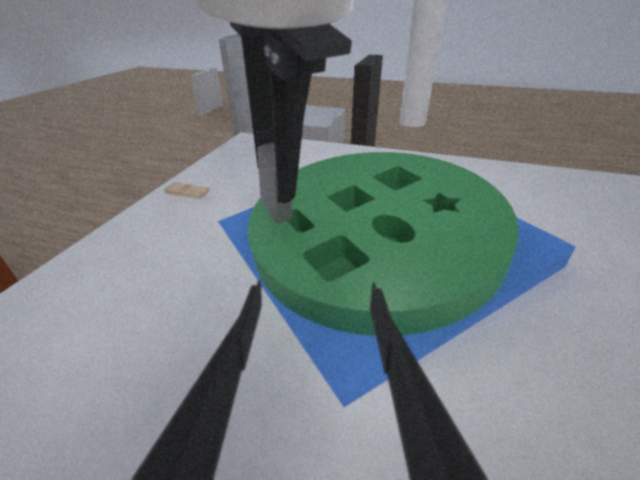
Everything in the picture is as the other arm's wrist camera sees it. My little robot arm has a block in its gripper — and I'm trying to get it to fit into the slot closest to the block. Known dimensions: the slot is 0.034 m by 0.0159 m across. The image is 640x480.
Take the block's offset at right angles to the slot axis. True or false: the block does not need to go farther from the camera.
True
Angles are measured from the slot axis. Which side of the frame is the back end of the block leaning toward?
Right
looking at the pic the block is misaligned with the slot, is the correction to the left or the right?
to the right
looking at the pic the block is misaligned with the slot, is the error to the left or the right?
to the left
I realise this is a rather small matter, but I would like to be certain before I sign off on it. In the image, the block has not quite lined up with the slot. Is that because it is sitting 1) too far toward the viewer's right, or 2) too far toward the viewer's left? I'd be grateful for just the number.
2
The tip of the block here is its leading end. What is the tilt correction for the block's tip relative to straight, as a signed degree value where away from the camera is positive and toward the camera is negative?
-14°
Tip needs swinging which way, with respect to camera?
Toward the camera.
